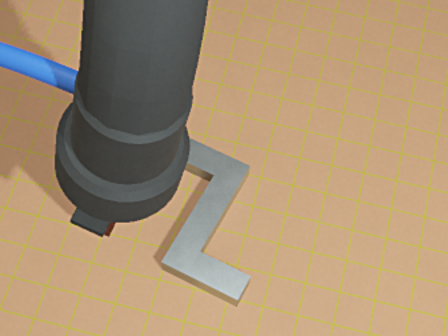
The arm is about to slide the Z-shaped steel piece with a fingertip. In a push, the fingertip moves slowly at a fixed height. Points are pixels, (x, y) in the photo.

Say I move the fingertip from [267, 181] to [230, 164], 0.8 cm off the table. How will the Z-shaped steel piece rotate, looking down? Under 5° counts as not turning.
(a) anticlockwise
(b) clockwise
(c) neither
a
